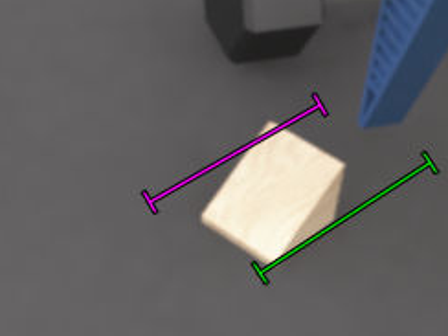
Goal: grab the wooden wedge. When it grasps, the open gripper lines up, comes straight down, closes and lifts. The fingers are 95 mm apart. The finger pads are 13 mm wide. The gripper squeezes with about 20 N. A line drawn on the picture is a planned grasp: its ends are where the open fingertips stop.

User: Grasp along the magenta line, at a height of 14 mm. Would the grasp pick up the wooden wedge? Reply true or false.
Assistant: false
